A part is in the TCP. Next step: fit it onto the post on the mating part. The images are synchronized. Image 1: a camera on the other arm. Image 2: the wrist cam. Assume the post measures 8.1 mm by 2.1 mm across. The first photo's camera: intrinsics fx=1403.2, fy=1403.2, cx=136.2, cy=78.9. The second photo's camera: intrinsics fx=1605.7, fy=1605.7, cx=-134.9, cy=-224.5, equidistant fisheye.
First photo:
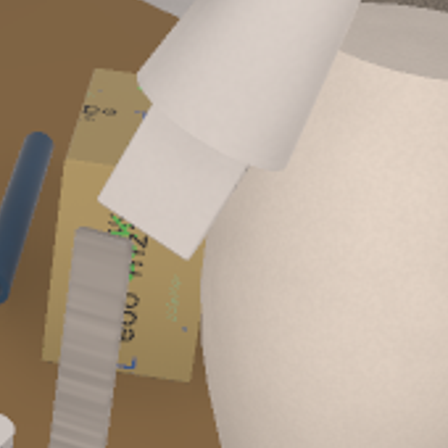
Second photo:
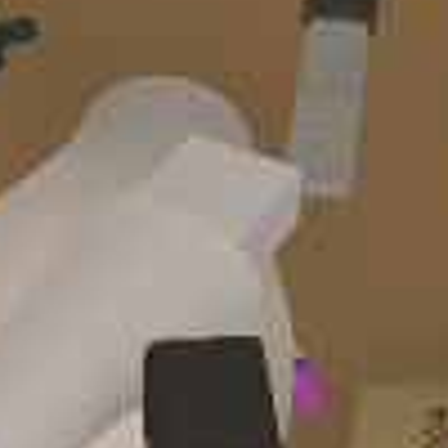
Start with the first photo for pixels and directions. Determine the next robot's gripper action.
Swing the part's tail end 20 degrees left and 5 degrees away from the camera, pivoting on its leading end. Move the part 6 mm left and 8 mm away from the camera. Then guide it straight on.

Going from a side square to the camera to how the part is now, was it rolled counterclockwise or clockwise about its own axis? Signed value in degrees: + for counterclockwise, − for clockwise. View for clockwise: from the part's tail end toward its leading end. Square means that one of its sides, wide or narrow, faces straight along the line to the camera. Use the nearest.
-4

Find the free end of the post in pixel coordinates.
[104, 233]

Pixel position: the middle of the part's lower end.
[150, 220]

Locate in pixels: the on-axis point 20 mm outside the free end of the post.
[123, 92]

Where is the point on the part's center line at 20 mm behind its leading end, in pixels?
[227, 93]

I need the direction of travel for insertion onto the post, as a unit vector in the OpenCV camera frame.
[-0.12, 0.93, 0.35]

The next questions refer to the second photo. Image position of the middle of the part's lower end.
[245, 177]

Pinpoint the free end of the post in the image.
[314, 191]

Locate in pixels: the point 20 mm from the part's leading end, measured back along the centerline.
[149, 280]

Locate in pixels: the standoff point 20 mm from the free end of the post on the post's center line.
[296, 305]

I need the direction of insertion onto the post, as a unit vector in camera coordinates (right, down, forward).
[0.32, -0.36, 0.87]

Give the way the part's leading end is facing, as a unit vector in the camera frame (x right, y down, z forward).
[0.64, -0.33, 0.70]

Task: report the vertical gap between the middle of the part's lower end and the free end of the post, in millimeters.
6

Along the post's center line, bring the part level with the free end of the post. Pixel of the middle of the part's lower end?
[252, 143]

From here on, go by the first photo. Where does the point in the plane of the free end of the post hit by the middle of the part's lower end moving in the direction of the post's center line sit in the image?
[143, 266]
